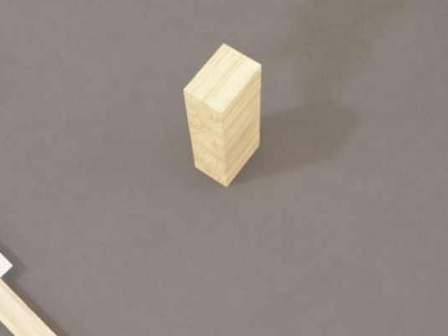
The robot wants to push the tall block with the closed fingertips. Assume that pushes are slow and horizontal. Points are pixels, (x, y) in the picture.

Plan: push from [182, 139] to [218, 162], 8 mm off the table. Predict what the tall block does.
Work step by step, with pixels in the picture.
In the picture, it goes mostly right.
The center of mass is at [225, 120]. Projected to the push's height, it's at [227, 151].
The push's line passes below the center of mass.
Pushing right, below the center of mass, turns it counterclockwise.
Answer: It slides, and turns counterclockwise by about 35° (seen from above).
